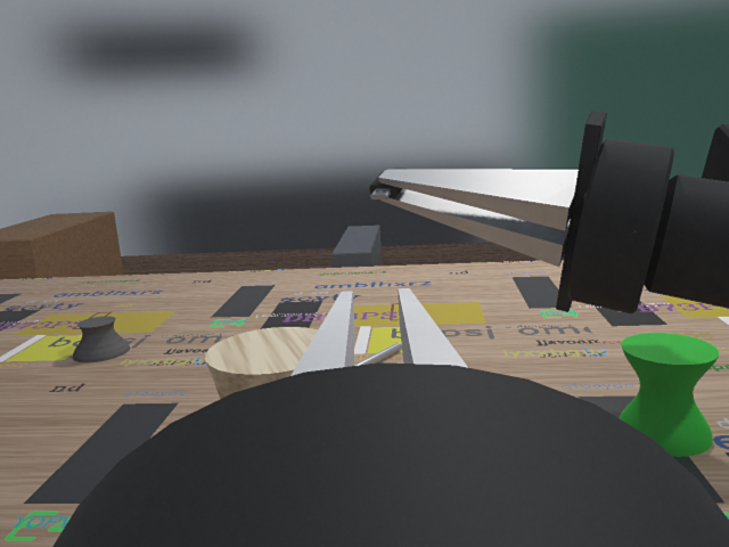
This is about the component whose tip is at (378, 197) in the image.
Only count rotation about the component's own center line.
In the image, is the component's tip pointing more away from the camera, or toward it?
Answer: toward

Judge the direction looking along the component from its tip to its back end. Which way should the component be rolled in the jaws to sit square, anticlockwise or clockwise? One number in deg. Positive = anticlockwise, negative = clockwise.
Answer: -8

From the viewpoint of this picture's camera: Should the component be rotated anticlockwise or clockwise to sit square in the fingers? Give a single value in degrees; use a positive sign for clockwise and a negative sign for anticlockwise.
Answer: 8

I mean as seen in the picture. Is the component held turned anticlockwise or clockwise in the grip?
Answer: anticlockwise
